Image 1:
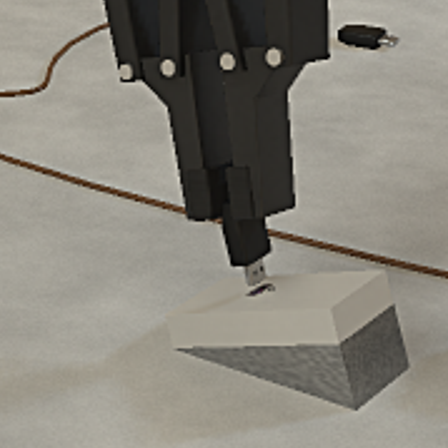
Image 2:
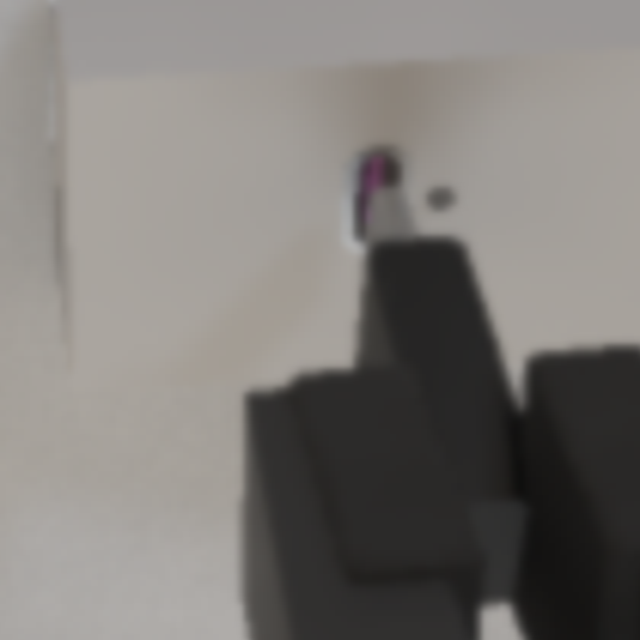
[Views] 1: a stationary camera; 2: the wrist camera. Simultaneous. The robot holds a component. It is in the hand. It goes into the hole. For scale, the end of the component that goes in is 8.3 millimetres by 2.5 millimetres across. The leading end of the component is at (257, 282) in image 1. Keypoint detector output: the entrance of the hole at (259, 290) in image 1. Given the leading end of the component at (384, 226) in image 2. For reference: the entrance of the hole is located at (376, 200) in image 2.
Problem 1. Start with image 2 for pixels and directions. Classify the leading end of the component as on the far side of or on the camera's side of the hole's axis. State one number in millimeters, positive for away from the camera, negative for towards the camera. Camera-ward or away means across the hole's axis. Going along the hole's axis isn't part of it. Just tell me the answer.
0.0
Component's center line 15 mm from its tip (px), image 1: (245, 232)
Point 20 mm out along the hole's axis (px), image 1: (243, 224)
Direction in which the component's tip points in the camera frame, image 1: [0.24, 0.94, 0.25]
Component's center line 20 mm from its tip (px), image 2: (456, 475)
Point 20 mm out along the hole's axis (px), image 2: (446, 441)
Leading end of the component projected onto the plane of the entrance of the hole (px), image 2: (376, 200)
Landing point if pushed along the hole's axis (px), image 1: (259, 290)
